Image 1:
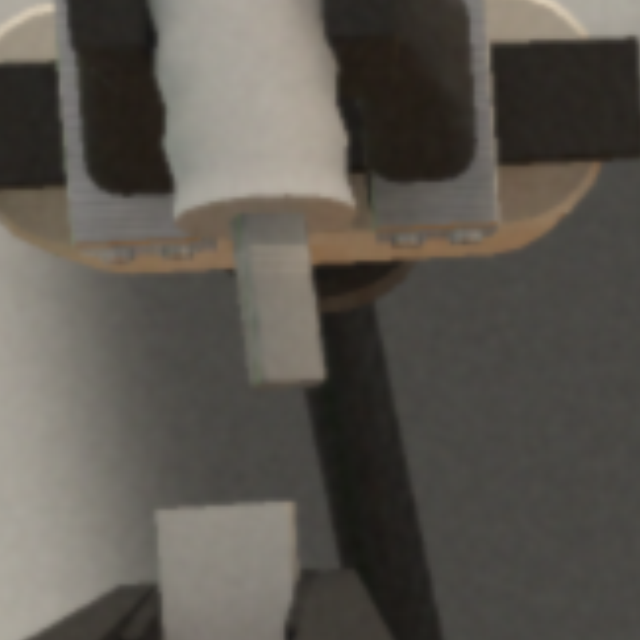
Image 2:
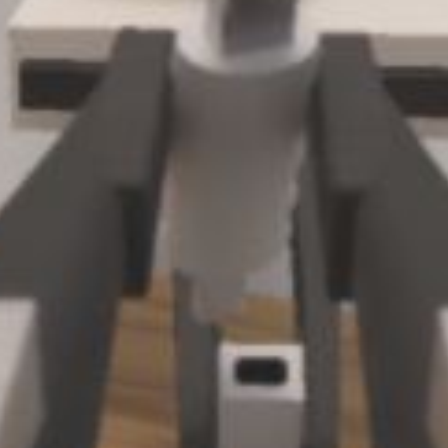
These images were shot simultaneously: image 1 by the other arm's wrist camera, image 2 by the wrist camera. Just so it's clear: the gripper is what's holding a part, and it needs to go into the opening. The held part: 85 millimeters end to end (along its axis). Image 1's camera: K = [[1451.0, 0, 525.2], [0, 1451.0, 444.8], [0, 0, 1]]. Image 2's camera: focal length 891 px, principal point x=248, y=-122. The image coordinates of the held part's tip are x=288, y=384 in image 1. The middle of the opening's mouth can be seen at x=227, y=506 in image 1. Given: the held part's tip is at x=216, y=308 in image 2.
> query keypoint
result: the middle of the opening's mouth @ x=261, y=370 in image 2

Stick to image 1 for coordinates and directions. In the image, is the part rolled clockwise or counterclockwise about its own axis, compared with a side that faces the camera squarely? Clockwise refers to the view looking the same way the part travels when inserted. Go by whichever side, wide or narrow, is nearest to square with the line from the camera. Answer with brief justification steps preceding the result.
Across its tip, its midline runs from x=253, y=386 to x=322, y=382
Square to the camera, that would run from x=252, y=388 to x=325, y=380
So it's rolled about 20° counterclockwise
=> Counterclockwise
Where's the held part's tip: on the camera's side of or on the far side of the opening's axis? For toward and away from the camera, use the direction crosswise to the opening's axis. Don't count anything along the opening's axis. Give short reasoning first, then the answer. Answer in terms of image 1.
Image 1: tip at x=288, y=384, opening at x=227, y=506
Image 2: tip at x=216, y=308, opening at x=261, y=370
Let g be the gap along the axis, d the offset away from image 1's camera, and s the offset to the right in image 1
s ≈ 6.4 mm
In image 1 it looks 11.0 mm out along the axis: 1.0 g - 0.02 d = 11.0
In image 2 it looks 7.4 mm out along the axis: 0.59 g - 0.8 d - 0.11 s = 7.4
Solving: g = 11.0 mm, d = -2.0 mm
=> Camera's side
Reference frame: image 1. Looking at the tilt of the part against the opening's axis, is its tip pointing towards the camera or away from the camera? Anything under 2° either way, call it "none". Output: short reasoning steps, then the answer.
Tip at x=288, y=384
30 mm back along its center line: x=249, y=82
If it were straight, that would be at x=269, y=70
The difference has a component of 9.4 px away from the camera
At about 3.23 px/mm, that's 9.4 / 3.23 = 2.9 mm
Its rear end leans asin(2.9 / 30) = 6° that way, so its tip points towards the camera
=> Towards
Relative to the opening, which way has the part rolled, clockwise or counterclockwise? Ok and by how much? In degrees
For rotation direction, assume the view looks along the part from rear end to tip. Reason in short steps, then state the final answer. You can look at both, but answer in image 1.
Across its tip, its midline runs from x=253, y=386 to x=322, y=382
Matched to the opening, that would run from x=252, y=389 to x=324, y=379
So it's rolled about 23° counterclockwise
=> Counterclockwise, 23°
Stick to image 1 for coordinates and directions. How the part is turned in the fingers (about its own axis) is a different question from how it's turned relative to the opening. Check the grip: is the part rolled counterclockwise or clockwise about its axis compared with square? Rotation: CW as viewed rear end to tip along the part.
Counterclockwise
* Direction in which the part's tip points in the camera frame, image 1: [0.15, 0.98, -0.13]
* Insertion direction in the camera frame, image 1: [0.07, 1.00, -0.05]
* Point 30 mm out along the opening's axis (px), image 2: x=267, y=215
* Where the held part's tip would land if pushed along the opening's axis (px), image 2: x=216, y=361
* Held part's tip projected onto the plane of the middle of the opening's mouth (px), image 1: x=296, y=501
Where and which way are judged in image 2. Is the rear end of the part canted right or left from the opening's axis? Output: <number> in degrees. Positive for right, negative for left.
4
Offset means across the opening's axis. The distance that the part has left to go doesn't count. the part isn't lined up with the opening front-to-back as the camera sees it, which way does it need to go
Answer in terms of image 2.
forward, toward the camera
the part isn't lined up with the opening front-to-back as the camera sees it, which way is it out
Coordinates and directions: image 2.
back, away from the camera
